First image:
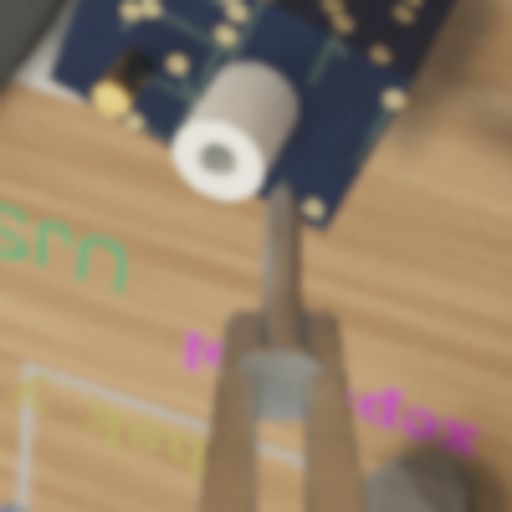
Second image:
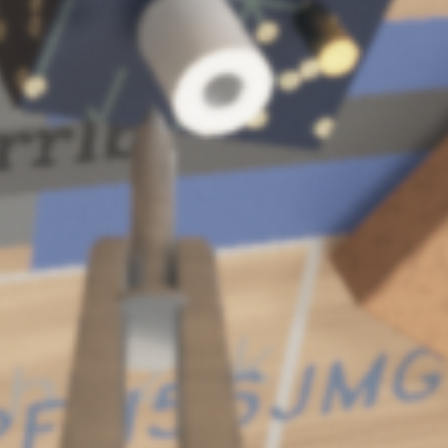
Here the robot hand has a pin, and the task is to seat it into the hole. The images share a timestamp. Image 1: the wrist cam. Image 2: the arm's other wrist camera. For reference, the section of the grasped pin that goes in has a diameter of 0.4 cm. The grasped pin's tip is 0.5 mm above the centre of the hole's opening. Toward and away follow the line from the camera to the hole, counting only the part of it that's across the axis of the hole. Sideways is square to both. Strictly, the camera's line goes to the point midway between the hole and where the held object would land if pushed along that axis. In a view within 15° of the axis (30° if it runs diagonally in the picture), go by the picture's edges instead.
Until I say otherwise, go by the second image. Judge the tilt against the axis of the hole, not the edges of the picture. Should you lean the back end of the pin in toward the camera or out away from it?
away
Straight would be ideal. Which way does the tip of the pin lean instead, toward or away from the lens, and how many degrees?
Away from the lens, 8°
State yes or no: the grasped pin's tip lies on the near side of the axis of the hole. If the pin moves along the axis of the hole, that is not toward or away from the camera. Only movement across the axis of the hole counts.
yes
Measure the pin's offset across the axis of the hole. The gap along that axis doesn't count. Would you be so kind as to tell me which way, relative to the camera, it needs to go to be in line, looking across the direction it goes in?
Away from the camera
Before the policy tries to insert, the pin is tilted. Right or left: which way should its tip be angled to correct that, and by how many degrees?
Left, 17 degrees
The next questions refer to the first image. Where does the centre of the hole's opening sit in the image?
[218, 160]
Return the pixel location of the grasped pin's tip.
[283, 180]
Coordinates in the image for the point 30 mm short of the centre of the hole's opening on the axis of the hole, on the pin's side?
[103, 346]
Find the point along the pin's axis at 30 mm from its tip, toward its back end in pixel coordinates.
[282, 382]
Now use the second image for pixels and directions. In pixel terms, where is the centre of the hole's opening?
[223, 92]
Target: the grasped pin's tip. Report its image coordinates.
[152, 106]
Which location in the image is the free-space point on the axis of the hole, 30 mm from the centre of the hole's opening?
[345, 294]
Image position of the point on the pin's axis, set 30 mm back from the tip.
[151, 327]
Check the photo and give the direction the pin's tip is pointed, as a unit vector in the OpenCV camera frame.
[-0.01, -0.62, 0.79]
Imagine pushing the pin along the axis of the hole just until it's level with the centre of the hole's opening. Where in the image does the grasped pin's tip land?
[151, 103]
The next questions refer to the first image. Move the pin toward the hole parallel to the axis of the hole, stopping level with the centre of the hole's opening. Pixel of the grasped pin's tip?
[284, 178]
